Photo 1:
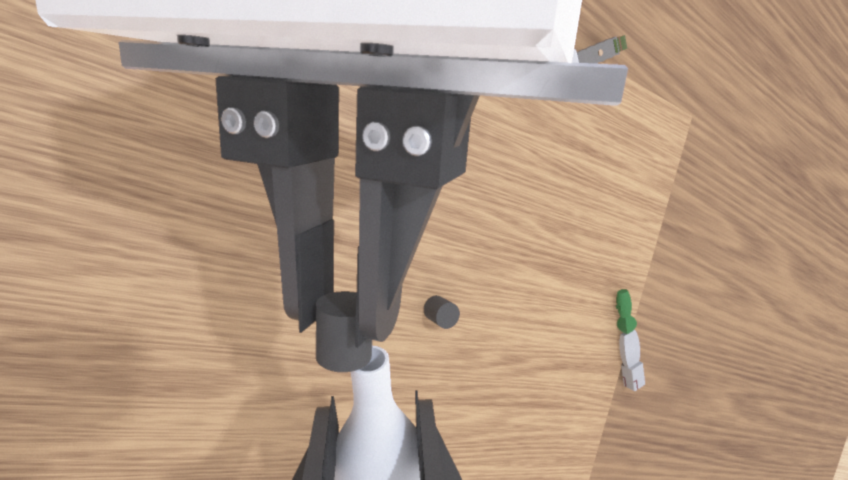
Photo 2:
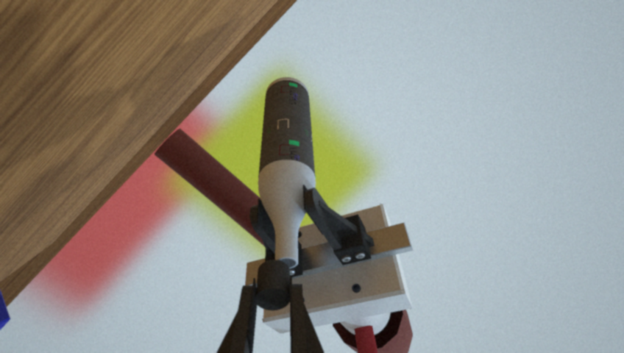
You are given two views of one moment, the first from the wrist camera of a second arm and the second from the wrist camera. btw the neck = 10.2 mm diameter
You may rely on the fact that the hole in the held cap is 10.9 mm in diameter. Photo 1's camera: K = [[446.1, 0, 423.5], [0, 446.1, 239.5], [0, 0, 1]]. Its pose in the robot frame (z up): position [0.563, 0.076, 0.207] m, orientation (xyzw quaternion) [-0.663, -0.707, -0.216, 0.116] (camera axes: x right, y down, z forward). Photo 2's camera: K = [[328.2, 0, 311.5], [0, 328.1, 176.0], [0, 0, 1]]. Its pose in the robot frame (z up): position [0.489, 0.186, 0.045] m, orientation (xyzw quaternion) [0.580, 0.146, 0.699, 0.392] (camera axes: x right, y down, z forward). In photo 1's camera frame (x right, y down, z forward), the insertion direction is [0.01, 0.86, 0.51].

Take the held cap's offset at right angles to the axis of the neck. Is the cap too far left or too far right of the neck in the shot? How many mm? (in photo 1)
Left, 6.3 mm
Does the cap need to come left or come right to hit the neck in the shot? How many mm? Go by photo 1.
Right, 6.3 mm
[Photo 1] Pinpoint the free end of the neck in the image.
(369, 359)
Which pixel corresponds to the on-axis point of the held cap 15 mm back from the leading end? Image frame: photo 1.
(345, 303)
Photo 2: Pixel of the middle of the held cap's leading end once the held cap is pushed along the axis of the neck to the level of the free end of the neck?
(274, 266)
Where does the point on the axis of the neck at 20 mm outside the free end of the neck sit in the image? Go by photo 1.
(363, 298)
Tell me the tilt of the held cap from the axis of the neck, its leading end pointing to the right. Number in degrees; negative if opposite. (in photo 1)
-8
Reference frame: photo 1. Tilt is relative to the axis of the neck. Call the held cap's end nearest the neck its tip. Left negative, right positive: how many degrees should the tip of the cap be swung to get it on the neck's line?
8°
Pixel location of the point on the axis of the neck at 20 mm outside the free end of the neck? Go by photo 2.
(286, 308)
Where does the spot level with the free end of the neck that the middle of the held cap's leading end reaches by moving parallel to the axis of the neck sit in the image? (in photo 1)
(344, 361)
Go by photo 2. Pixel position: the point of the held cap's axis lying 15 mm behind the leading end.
(272, 299)
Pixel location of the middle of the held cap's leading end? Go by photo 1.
(343, 356)
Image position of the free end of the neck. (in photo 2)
(286, 263)
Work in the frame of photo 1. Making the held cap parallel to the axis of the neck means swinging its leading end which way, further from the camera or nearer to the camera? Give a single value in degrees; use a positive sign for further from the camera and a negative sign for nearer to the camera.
12
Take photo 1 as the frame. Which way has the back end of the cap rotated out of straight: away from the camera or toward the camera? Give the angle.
Away from the camera, 12°
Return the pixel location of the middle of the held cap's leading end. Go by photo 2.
(273, 270)
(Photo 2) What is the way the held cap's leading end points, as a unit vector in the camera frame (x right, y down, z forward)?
[-0.07, -0.54, 0.84]
